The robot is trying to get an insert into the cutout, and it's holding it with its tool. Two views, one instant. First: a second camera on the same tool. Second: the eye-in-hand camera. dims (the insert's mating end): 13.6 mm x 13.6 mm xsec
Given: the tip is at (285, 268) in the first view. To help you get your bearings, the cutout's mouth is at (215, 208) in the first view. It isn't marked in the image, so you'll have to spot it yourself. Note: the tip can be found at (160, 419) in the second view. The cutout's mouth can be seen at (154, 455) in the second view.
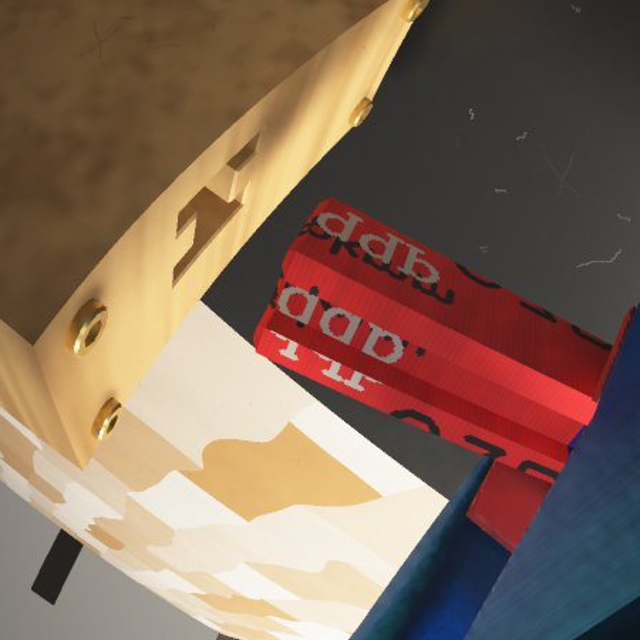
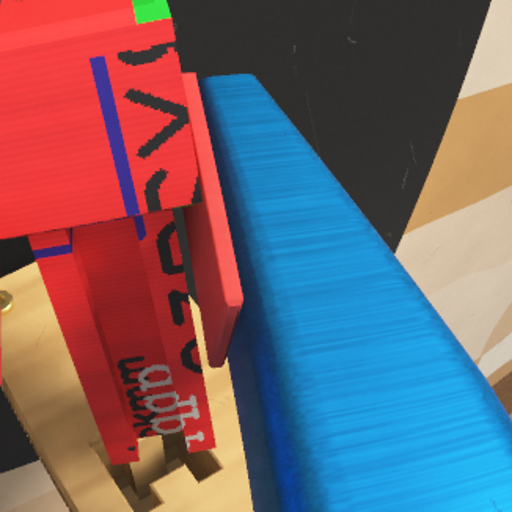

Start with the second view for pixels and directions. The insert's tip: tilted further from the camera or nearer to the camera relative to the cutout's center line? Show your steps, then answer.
If it were straight, the insert would be seen about 26° from end-on
It's seen about 35° from end-on
Its back end leans 35 - 26 = 9° further from the camera, so its tip points nearer to the camera
So: Nearer

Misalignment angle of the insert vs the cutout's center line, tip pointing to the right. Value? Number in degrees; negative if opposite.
3

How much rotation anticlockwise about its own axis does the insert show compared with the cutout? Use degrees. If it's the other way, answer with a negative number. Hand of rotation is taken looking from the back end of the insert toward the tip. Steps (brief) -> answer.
Across its tip, its midline runs from (117, 426) to (202, 411)
Matched to the cutout, that would run from (122, 440) to (196, 398)
So it's rolled about 24° clockwise
So: -24

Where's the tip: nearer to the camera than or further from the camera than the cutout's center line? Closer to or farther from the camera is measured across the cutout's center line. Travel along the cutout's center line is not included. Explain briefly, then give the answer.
The second view: tip at (160, 419), cutout at (154, 455)
The first view: tip at (285, 268), cutout at (215, 208)
Let g be the gap along the axis, d the offset away from the second view's camera, and s the offset to the right in the second view
s ≈ 1.6 mm
In the second view it looks 4.9 mm out along the axis: 0.4 g + 0.92 d - 0.02 s = 4.9
In the first view it looks 10.5 mm out along the axis: 0.96 g + 0.23 d + 0.17 s = 10.5
Solving: g = 10.5 mm, d = 0.8 mm
So: Further
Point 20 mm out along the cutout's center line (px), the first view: (357, 307)
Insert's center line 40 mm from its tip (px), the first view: (582, 412)
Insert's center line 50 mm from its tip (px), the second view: (80, 117)
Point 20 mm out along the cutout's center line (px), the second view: (142, 394)
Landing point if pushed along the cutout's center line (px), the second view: (165, 449)
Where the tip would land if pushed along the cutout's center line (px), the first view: (213, 217)
